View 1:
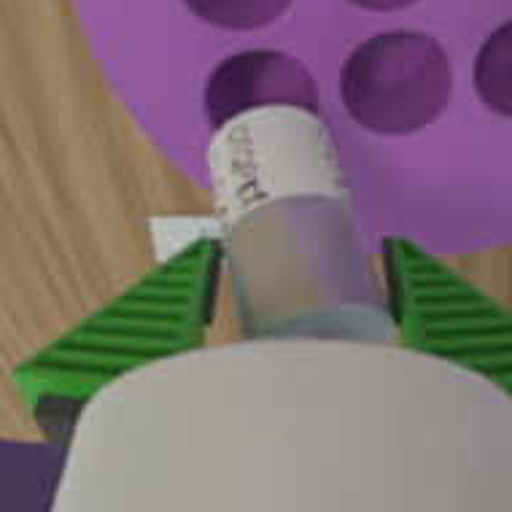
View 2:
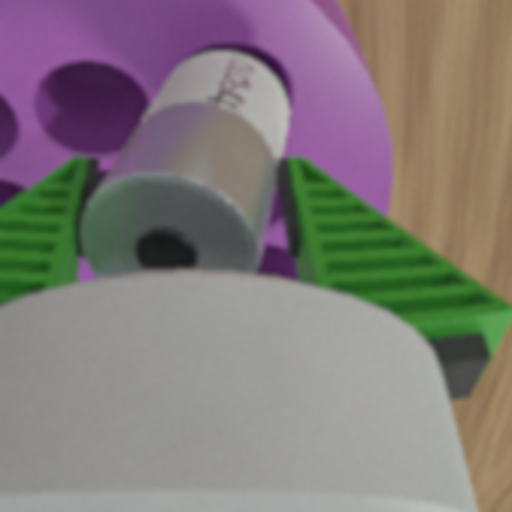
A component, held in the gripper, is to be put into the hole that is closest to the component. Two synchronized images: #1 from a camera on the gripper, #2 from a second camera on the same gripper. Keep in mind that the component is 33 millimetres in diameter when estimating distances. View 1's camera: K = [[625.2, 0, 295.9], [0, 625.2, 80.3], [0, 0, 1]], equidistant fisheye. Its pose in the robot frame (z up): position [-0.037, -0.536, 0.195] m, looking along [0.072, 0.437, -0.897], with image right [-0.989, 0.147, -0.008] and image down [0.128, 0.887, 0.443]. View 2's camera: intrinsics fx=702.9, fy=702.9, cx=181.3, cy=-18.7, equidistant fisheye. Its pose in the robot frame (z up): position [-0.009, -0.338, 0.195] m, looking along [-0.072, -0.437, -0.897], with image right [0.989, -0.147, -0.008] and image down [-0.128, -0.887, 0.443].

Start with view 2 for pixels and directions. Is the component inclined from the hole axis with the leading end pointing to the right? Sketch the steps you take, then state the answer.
Leading end at (224, 111)
50 mm back along its center line: (180, 219)
If it were straight, that would be at (234, 260)
The difference has a component of 49.2 px to the left
At about 5.15 px/mm, that's 49.2 / 5.15 = 9.6 mm
Its rear end leans asin(9.6 / 50) = 11° that way, so its leading end points to the right
=> yes

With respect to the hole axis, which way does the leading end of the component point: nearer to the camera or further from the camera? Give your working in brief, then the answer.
Leading end at (224, 111)
50 mm back along its center line: (180, 219)
If it were straight, that would be at (234, 260)
The difference has a component of 37.0 px nearer to the camera
At about 3.42 px/mm, that's 37.0 / 3.42 = 10.8 mm
Its rear end leans asin(10.8 / 50) = 12° that way, so its leading end points further from the camera
=> further

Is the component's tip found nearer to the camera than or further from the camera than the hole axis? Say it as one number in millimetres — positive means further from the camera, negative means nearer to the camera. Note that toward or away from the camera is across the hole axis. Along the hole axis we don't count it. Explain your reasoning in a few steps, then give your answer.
View 2: leading end at (224, 111), hole at (230, 97)
View 1: leading end at (269, 152), hole at (262, 104)
Let g be the gap along the axis, d the offset away from view 2's camera, and s the offset to the right in view 2
s ≈ -2.0 mm
In view 2 it looks 3.6 mm out along the axis: 0.59 g + 0.81 d + 0.01 s = 3.6
In view 1 it looks 12.7 mm out along the axis: 0.48 g - 0.85 d + 0.2 s = 12.7
Solving: g = 15.4 mm, d = -6.7 mm
=> -6.7
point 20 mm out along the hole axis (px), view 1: (257, 140)
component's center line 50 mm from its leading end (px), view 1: (309, 306)
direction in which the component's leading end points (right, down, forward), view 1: [-0.20, -0.60, 0.77]
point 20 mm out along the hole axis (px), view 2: (234, 142)
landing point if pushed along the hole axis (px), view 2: (221, 77)
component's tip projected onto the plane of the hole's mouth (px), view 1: (271, 123)

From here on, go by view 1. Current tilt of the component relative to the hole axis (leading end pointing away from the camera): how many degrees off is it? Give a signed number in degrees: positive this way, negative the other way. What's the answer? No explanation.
-10

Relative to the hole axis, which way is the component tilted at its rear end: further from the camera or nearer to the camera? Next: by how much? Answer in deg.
further, 10°
